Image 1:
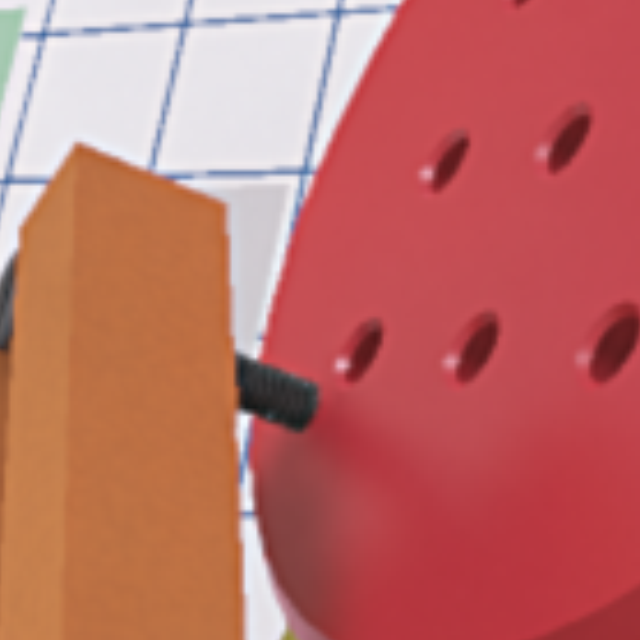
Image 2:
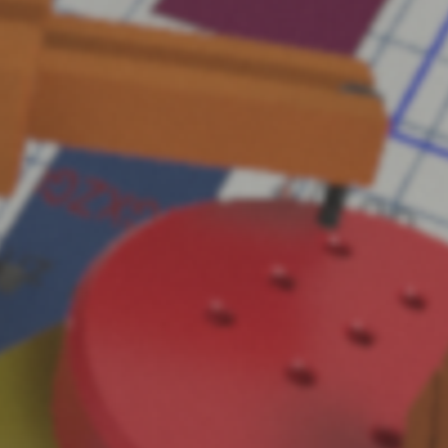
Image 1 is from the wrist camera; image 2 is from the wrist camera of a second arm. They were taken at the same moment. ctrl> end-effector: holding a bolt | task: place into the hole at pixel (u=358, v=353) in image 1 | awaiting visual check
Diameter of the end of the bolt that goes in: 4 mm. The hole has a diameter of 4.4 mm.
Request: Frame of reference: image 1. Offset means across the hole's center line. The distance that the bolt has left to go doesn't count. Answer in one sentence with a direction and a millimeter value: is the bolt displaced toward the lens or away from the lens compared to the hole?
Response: It is displaced 2.1 mm away from the lens.

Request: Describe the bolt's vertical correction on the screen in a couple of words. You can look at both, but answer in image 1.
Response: Move it up

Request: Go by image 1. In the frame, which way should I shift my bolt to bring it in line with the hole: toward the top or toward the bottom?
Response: top

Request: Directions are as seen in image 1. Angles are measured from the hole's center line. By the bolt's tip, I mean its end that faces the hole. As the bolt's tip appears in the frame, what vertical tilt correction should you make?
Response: Tip tilted down

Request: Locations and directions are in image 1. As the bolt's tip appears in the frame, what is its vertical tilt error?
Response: Tip tilted up
